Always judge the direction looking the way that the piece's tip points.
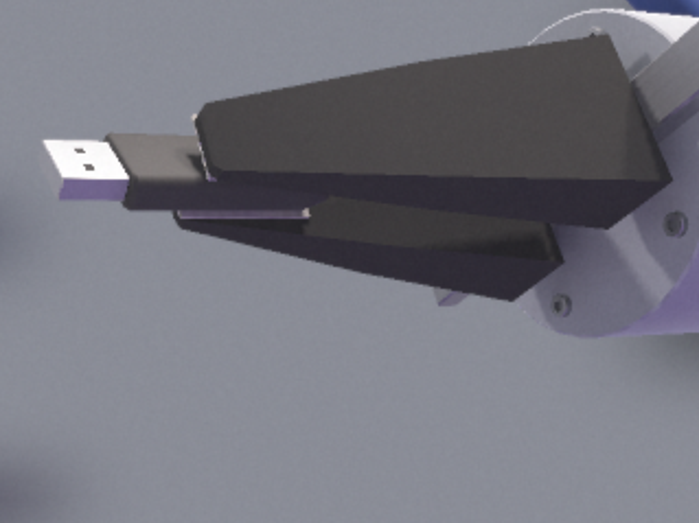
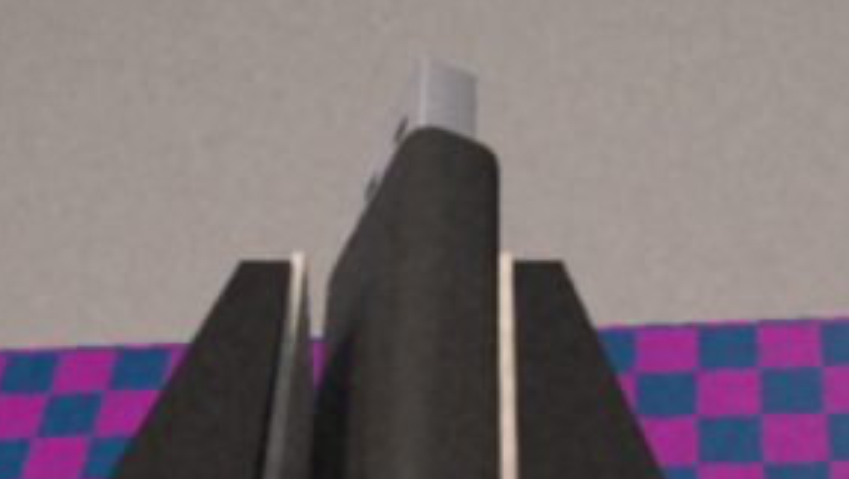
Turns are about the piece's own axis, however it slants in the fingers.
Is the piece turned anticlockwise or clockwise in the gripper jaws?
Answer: clockwise

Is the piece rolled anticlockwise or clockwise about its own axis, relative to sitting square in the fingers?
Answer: clockwise
